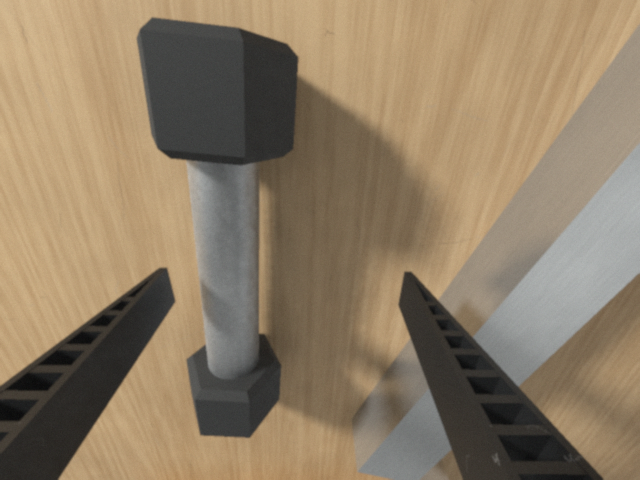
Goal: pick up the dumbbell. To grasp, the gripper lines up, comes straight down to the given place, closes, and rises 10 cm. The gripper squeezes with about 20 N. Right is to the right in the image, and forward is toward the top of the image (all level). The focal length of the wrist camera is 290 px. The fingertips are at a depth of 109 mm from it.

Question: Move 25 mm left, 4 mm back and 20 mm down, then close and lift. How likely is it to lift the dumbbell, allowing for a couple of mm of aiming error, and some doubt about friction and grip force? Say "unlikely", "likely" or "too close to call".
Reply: likely

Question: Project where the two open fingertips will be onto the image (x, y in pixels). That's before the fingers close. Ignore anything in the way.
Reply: (137, 265) and (333, 269)

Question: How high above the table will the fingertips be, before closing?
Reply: 14 mm

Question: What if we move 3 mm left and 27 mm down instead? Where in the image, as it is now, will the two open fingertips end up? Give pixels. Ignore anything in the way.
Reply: (191, 250) and (380, 253)
